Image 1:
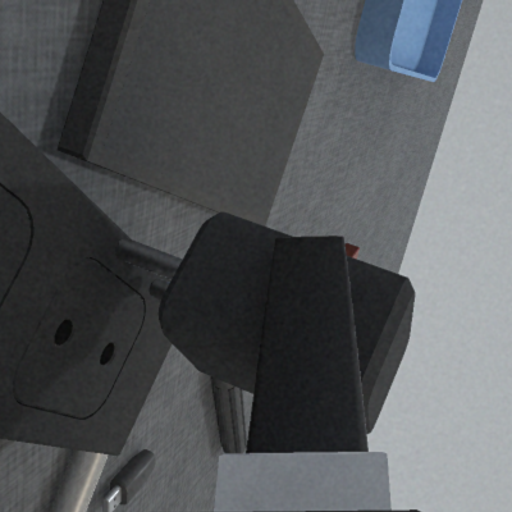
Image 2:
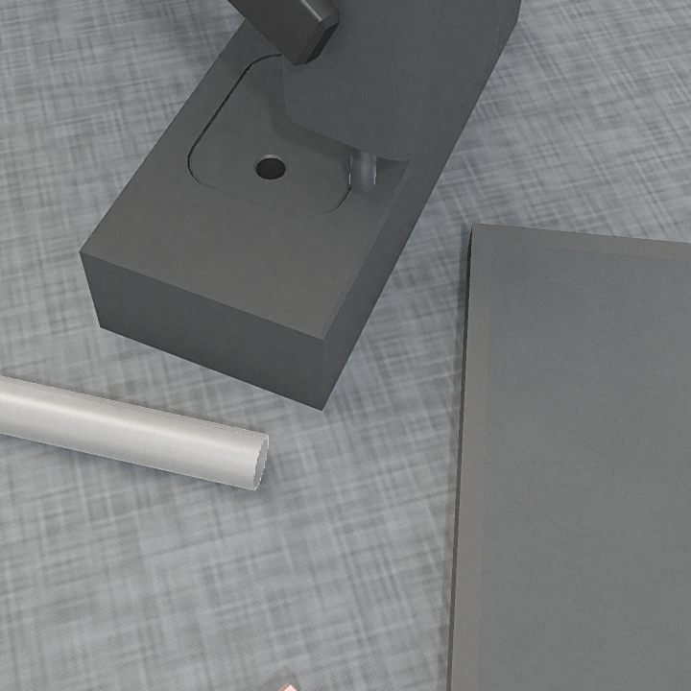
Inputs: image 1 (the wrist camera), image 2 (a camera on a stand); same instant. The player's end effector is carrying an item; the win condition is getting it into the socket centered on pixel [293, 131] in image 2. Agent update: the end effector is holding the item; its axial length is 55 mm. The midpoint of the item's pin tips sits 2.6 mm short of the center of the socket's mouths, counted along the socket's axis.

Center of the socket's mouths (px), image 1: (88, 344)
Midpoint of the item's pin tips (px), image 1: (138, 268)
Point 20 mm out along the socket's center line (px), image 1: (175, 381)
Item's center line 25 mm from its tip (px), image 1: (247, 311)
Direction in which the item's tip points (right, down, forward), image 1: [-0.91, -0.35, 0.22]
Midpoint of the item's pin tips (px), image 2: (386, 149)
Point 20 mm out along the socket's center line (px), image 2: (291, 44)
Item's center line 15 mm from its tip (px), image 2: (391, 84)
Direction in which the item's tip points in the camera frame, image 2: [-0.02, 0.57, 0.82]
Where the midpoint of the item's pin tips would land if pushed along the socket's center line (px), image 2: (386, 160)
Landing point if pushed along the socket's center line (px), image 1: (127, 264)
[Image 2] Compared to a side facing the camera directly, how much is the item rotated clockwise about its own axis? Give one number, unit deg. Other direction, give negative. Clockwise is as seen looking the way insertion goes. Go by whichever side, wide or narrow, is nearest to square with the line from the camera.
24
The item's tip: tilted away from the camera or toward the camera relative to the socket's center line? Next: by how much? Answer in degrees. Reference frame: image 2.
1° toward
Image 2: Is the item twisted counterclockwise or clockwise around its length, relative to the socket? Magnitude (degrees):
5° clockwise
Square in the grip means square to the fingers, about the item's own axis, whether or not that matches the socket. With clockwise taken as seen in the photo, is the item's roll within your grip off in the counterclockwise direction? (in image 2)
Yes
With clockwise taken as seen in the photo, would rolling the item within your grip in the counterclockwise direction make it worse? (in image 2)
Yes
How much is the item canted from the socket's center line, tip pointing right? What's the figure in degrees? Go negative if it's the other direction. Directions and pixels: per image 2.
0
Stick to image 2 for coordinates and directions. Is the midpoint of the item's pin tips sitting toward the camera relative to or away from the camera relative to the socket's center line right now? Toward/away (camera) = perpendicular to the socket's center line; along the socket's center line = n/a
Toward
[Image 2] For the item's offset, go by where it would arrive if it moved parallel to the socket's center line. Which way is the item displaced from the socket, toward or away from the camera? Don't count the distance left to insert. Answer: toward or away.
toward
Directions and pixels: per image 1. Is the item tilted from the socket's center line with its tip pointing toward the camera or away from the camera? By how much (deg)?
1° away
